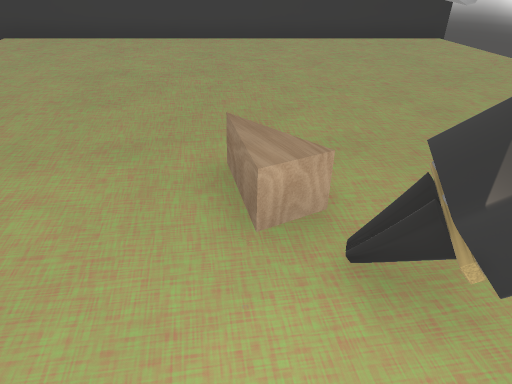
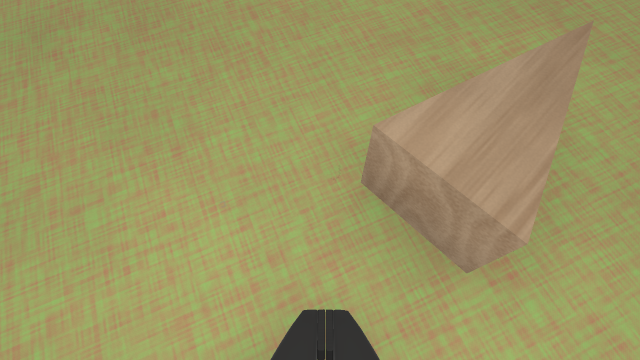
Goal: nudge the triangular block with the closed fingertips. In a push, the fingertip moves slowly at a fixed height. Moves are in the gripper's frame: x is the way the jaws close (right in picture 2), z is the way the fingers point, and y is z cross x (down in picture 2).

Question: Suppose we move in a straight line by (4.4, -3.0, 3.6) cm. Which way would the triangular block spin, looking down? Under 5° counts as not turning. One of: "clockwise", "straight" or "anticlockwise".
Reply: straight

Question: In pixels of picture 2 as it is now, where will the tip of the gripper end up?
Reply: (436, 190)
